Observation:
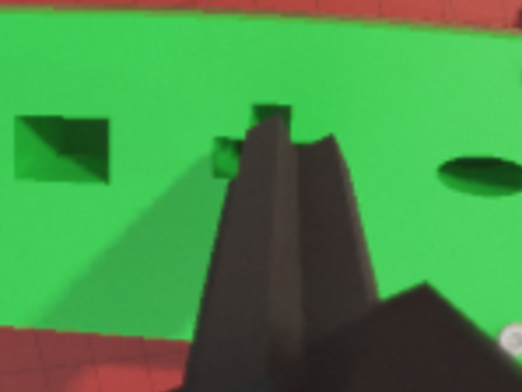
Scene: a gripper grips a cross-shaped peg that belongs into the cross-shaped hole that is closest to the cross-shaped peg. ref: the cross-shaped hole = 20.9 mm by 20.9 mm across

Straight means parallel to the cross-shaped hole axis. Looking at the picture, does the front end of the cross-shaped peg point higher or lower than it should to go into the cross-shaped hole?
higher
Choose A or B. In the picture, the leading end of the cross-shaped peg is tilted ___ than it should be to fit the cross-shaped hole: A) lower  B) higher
B
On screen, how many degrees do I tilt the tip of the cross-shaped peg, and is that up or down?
4°, down
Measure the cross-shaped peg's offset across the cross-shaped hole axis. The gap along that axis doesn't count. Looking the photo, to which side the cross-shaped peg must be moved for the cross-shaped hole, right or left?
Left
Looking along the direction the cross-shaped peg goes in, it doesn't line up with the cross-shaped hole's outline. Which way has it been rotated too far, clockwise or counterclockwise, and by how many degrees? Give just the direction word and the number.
counterclockwise 28
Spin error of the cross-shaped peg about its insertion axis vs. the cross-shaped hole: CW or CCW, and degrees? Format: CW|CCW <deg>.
CCW 28
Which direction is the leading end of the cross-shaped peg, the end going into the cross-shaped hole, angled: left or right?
left
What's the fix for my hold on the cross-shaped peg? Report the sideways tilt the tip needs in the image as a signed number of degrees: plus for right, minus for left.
5°
